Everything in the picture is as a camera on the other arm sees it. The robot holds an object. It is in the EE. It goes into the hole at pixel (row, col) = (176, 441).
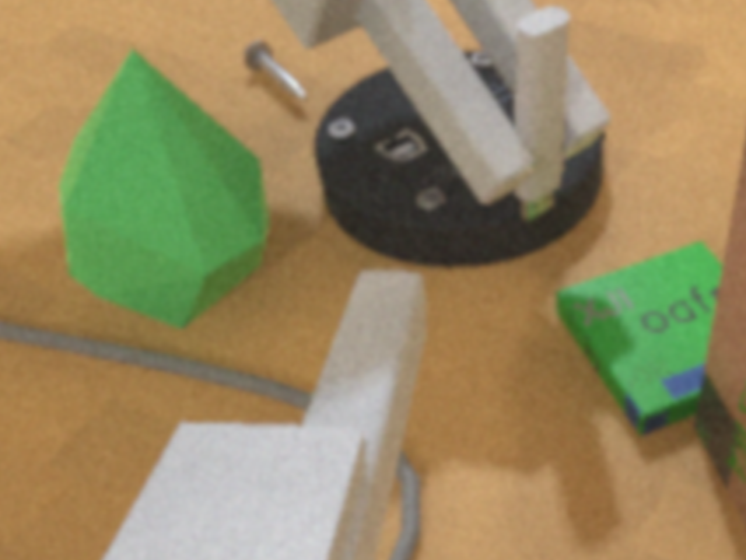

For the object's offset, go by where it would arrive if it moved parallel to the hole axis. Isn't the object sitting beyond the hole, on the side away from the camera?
No
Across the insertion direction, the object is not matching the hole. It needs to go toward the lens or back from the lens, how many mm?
Back from the lens, 25.3 mm.
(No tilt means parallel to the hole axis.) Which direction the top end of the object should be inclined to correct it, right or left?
It should be inclined to the left.
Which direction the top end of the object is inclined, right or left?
It is inclined to the right.
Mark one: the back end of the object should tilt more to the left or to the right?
left
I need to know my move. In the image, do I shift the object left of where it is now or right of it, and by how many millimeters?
Left of it, 22.0 mm
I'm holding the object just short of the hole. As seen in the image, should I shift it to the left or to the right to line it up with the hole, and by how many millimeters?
To the left, 22.0 mm
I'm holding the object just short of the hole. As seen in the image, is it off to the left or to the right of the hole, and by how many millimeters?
To the right, 22.0 mm
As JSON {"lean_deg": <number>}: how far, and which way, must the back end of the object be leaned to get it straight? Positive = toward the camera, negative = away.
{"lean_deg": -2.8}
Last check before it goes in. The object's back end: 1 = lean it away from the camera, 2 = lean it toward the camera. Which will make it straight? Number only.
1
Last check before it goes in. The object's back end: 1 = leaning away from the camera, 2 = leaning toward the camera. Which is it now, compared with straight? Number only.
2
